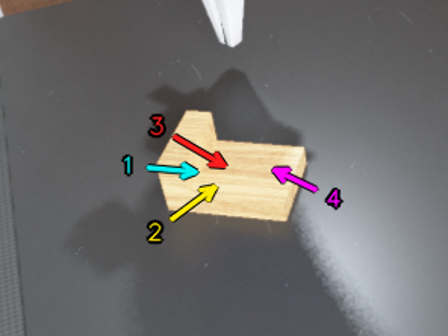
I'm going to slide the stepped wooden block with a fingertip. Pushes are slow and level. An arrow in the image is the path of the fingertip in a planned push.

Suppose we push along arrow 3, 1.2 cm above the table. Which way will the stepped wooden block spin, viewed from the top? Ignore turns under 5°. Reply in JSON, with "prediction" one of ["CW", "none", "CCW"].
{"prediction": "CW"}
